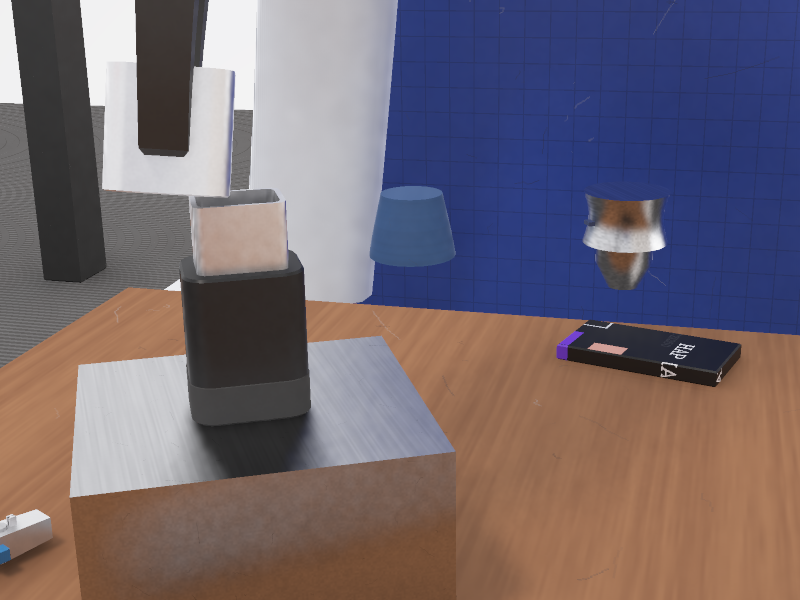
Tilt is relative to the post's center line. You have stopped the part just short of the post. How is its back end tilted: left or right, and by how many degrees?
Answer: Right, 7°
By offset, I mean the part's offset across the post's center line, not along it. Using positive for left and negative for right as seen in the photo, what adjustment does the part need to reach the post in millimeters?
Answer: -15.8 mm
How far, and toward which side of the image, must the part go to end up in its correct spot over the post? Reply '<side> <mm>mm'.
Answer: right 15.8mm
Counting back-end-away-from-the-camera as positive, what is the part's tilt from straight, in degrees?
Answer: 11 degrees
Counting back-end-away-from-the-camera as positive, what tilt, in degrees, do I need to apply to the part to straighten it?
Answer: -11 degrees
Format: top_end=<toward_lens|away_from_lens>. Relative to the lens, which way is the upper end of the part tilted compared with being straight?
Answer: top_end=away_from_lens
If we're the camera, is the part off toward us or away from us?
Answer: toward us
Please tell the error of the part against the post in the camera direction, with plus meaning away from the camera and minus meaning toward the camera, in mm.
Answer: -7.4 mm
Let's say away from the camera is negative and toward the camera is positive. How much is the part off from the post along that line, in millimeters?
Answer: +7.4 mm
